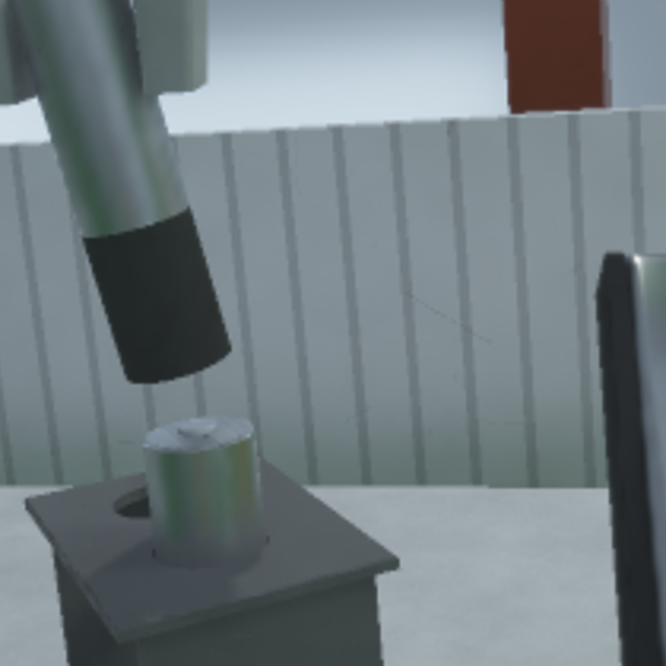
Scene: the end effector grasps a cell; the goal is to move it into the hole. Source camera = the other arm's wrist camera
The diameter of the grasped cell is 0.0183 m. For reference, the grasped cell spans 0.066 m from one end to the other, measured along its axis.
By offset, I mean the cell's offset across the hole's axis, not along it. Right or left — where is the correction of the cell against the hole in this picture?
Left

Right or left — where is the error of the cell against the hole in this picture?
Right

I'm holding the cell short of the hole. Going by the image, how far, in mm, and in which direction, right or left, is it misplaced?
5 mm, right

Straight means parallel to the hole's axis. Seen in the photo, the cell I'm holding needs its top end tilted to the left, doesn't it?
No

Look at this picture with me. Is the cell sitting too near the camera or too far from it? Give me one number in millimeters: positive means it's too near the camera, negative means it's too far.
+16 mm

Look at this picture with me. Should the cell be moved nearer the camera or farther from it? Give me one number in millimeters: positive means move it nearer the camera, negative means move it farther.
-16 mm
